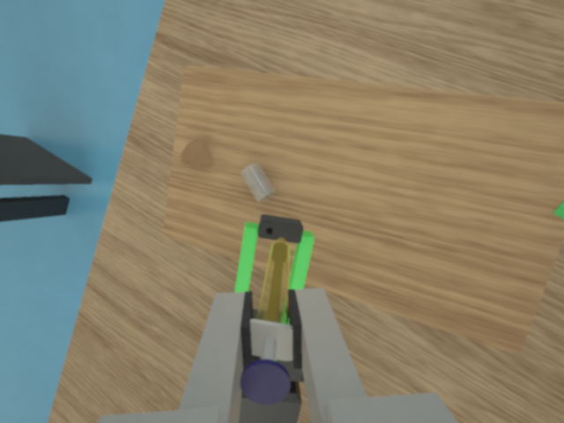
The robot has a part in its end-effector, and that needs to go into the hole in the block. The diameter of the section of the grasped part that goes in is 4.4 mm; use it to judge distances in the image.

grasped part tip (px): [281, 240]
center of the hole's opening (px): [269, 231]
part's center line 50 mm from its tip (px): [276, 283]
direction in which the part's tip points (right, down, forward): [0.04, -0.25, 0.97]
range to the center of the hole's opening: 19.2 cm
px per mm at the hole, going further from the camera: 1.5
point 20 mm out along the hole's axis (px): [270, 241]
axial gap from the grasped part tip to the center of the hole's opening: 26 mm
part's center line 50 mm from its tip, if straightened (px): [288, 282]
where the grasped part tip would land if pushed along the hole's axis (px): [279, 227]
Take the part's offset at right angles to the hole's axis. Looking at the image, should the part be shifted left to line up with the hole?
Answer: Yes
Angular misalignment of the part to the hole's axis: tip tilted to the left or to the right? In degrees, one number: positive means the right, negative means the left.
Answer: 5
